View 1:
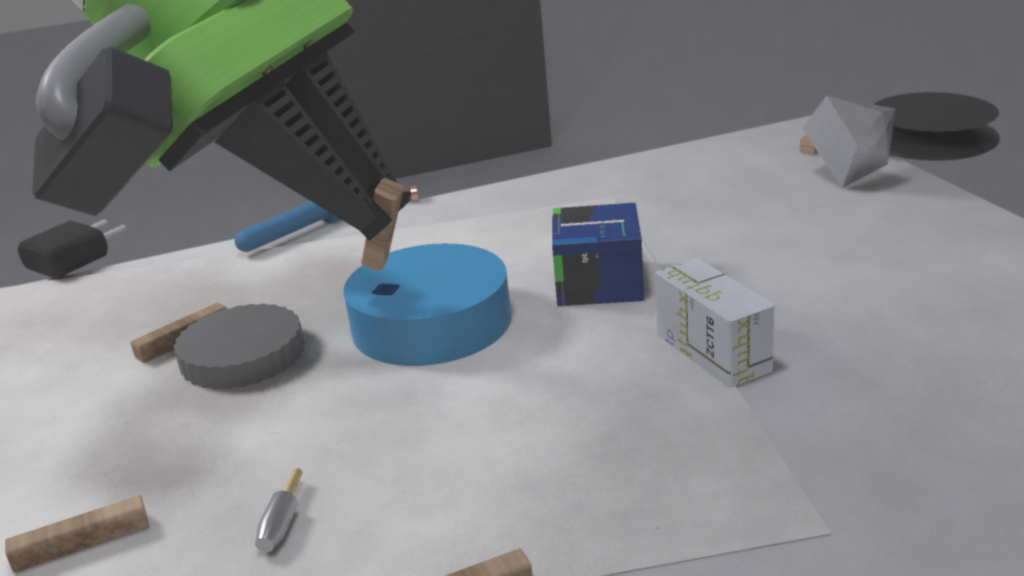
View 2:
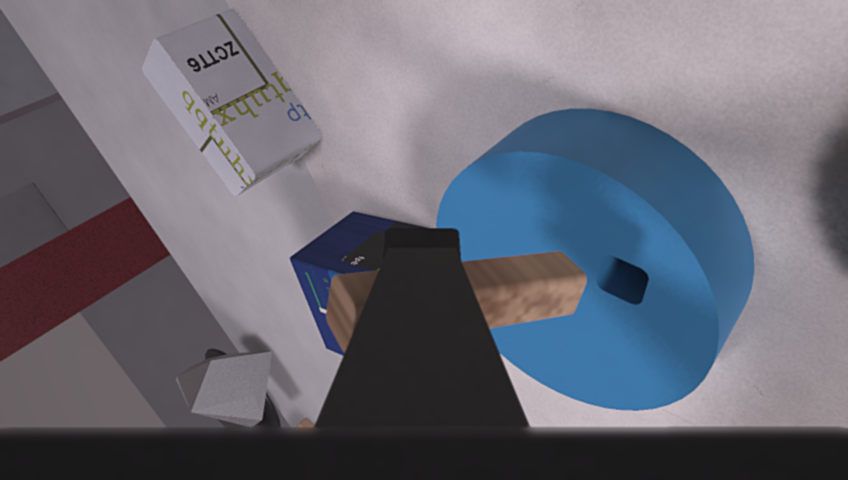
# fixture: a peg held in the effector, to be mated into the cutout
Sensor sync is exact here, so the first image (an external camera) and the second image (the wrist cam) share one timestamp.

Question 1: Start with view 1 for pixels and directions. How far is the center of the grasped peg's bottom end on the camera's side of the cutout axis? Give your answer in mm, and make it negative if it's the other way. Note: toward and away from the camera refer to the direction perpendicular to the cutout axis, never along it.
15
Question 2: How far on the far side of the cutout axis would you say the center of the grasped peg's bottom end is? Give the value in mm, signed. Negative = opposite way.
-15
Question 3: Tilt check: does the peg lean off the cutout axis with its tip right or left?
Left
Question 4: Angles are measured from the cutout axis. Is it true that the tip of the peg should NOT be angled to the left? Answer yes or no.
yes
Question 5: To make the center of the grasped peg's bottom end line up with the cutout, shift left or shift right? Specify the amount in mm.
3 mm right
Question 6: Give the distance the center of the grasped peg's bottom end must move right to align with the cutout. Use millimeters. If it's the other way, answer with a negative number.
3
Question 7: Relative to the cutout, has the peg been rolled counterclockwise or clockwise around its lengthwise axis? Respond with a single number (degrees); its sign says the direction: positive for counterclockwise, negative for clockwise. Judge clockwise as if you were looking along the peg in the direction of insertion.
0
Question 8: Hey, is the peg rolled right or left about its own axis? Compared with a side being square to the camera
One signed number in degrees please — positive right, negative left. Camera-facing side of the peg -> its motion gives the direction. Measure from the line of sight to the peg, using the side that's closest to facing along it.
-15
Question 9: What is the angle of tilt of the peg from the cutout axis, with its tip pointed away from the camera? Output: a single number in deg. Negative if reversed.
28
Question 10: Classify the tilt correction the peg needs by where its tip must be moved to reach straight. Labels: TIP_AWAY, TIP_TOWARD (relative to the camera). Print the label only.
TIP_TOWARD
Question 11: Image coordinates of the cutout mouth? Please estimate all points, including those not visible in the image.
[386, 289]
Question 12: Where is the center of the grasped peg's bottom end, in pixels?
[374, 261]
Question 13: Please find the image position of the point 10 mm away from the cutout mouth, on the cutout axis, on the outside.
[382, 270]
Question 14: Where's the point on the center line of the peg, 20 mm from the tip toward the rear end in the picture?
[380, 232]
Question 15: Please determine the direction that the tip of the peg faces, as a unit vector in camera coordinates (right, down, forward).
[-0.23, 0.60, 0.76]
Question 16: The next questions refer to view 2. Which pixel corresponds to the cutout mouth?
[621, 280]
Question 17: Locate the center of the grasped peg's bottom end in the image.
[565, 282]
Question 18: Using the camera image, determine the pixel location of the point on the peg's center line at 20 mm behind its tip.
[482, 294]
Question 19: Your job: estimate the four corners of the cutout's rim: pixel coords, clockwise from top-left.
[603, 251], [651, 272], [640, 308], [594, 286]
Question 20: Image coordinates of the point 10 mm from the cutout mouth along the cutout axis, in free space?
[602, 305]
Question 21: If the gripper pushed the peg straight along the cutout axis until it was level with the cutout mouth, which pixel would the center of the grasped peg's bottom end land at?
[615, 224]
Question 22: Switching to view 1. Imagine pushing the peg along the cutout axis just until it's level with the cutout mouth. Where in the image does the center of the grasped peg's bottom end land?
[382, 304]
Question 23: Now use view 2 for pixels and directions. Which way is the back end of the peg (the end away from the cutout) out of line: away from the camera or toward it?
Toward it
